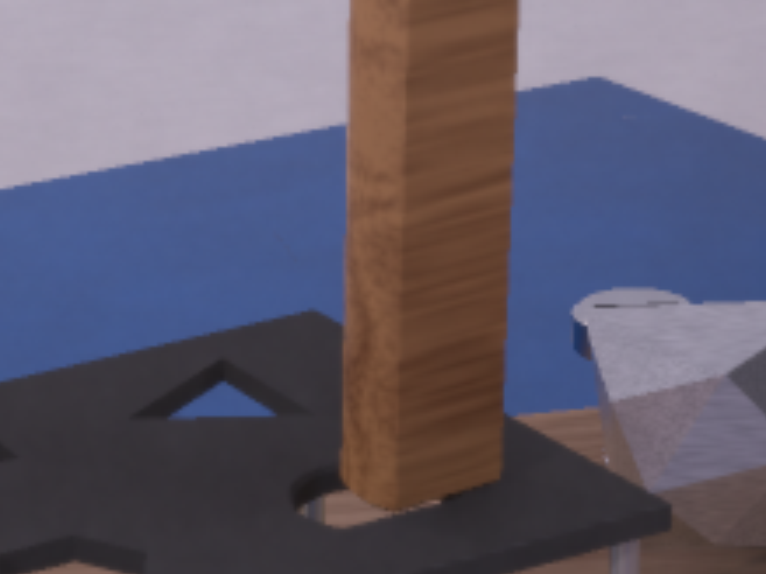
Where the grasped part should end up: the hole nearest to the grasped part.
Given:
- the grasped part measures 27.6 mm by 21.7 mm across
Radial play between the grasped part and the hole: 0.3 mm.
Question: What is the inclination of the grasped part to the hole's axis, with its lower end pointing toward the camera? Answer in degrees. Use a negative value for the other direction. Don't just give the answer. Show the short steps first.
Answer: If it were straight, the grasped part would be seen about 66° from end-on
It's seen about 62° from end-on
Its upper end leans 66 - 62 = 4° toward the camera, so its lower end points away from the camera
=> -4
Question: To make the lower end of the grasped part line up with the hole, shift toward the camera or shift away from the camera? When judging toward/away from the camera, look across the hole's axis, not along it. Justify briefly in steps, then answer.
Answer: Lower end at [420, 482], hole at [374, 494]
Gap along the axis ≈ 1.2 mm
Pushed straight in, it lands at [420, 488]
Its miss has a component of 5.3 px away from the camera
Scale that way ≈ 2.33 px/mm
Offset = 5.3 / 2.33 = 2.3 mm
=> toward
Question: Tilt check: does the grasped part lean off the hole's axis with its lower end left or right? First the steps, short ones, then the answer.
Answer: Lower end at [420, 482]
50 mm back along its center line: [427, 221]
If it were straight, that would be at [413, 215]
The difference has a component of 14.3 px right
At about 5.98 px/mm, that's 14.3 / 5.98 = 2.4 mm
Its upper end leans asin(2.4 / 50) = 3° that way, so its lower end points left
=> left
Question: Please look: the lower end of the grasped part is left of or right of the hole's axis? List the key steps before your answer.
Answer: Lower end at [420, 482], hole at [374, 494]
Gap along the axis ≈ 1.2 mm
Pushed straight in, it lands at [420, 488]
Its miss has a component of 46.7 px right
Scale that way ≈ 5.77 px/mm
Offset = 46.7 / 5.77 = 8.1 mm
=> right
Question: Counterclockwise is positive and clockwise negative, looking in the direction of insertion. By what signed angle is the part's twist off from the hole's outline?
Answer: +4°
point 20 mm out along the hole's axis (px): [370, 389]
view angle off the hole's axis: 66°
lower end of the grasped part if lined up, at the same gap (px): [374, 487]
